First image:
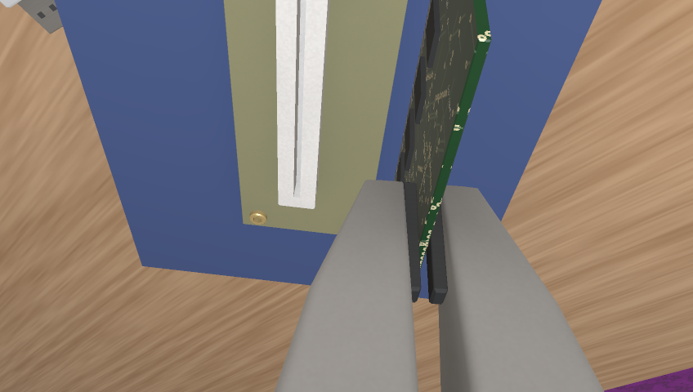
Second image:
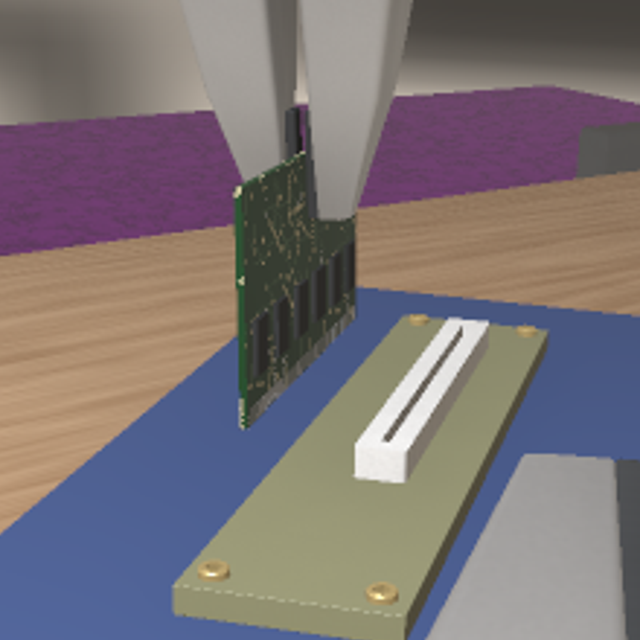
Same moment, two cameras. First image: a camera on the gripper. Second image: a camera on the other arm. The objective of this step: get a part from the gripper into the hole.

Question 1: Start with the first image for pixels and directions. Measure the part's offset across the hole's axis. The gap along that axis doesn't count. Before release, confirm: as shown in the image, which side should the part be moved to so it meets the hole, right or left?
Left

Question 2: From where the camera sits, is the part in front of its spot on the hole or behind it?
in front

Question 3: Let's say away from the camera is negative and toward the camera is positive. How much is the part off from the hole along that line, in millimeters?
+10.3 mm

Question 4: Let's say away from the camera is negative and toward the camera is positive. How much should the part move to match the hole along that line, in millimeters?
-10.3 mm
